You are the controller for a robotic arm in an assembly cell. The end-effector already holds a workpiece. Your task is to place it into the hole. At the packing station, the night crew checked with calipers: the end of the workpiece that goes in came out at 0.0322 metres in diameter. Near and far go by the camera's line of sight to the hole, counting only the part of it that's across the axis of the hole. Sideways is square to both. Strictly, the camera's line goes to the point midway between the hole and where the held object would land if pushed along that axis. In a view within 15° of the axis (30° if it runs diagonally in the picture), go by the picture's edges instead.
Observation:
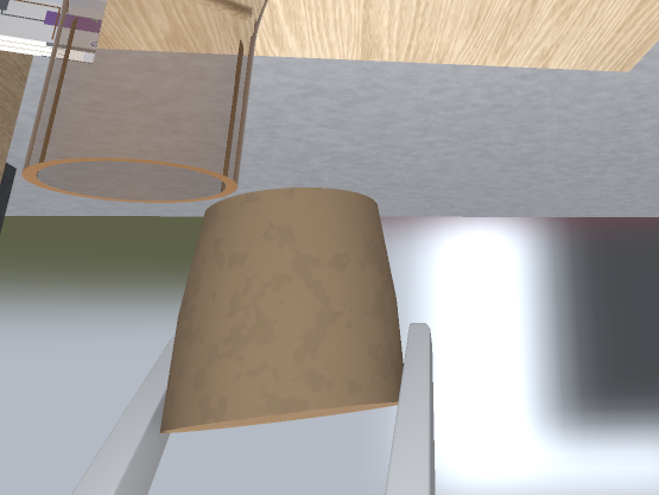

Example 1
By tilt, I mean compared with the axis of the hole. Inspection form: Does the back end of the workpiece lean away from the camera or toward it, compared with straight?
The back end leans 5° toward the camera.
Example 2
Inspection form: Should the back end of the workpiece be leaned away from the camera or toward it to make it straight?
The back end should be leaned 5° away from the camera.
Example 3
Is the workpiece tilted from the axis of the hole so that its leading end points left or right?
Left
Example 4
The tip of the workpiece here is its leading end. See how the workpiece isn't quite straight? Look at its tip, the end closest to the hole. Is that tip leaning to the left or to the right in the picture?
Left
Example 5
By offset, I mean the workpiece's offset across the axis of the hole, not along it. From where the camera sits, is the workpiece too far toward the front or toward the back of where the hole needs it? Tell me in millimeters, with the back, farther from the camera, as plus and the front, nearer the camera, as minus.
-30 mm
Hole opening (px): [135, 183]
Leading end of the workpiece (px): [293, 212]
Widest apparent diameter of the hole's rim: 189 px
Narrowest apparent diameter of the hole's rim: 38 px
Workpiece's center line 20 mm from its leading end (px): [291, 342]
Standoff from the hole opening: 10 mm
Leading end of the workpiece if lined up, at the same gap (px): [125, 237]
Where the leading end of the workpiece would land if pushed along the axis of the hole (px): [299, 151]
